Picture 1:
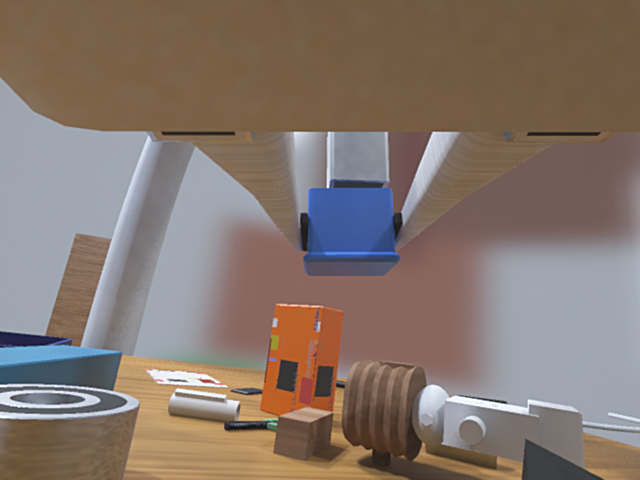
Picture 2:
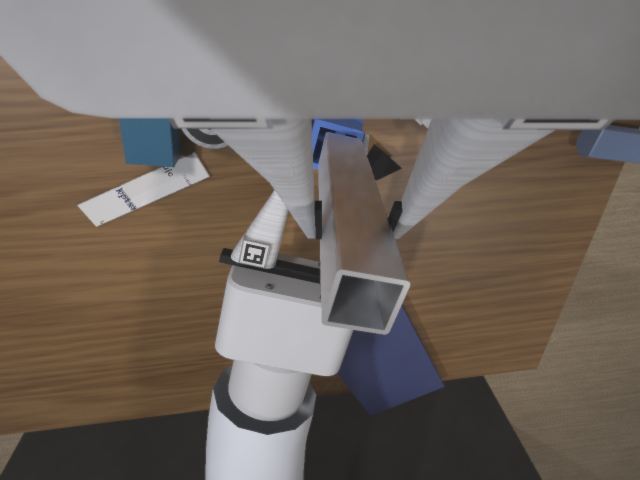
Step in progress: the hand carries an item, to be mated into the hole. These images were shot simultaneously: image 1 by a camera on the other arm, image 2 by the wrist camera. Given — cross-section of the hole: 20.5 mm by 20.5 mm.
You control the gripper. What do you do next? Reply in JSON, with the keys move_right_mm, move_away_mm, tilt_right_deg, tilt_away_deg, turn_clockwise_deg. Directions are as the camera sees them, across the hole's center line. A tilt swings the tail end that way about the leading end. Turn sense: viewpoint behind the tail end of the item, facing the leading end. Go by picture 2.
{"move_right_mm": -3.1, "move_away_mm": -1.0, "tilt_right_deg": -1, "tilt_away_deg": 0, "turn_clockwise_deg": 2}
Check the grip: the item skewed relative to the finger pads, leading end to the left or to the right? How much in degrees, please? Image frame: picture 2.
1° left
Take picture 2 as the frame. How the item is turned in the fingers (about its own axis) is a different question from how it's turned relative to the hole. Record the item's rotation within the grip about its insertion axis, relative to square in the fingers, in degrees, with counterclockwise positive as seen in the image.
-13°
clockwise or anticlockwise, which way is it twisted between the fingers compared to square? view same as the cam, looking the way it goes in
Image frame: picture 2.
clockwise
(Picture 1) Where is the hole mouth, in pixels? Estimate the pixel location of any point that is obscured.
(347, 202)
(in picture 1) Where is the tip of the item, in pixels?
(356, 191)
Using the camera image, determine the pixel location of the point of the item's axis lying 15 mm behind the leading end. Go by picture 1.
(356, 153)
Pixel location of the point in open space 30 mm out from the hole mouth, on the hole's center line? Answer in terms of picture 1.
(345, 126)
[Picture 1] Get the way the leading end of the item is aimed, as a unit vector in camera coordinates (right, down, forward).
[-0.02, 0.97, -0.25]
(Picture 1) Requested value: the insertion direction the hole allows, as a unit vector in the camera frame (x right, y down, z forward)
[0.00, 0.97, -0.24]
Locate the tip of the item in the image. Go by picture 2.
(339, 153)
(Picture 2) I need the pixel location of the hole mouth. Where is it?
(333, 149)
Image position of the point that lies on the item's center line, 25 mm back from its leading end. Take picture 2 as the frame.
(342, 171)
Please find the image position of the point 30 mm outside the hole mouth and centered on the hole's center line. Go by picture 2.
(334, 170)
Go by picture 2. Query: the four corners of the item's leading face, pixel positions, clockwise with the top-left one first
(325, 131), (362, 139), (352, 174), (317, 166)
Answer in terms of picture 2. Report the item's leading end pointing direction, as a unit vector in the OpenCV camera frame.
[-0.01, -0.53, 0.85]
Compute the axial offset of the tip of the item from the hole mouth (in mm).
4.3
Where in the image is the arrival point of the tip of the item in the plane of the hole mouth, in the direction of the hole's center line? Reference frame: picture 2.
(339, 150)
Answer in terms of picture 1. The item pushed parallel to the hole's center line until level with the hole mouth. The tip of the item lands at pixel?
(356, 202)
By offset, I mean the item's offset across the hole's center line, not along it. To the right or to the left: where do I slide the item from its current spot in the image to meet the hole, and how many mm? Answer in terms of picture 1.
To the left, 3.2 mm
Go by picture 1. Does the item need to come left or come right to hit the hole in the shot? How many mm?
Left, 3.2 mm
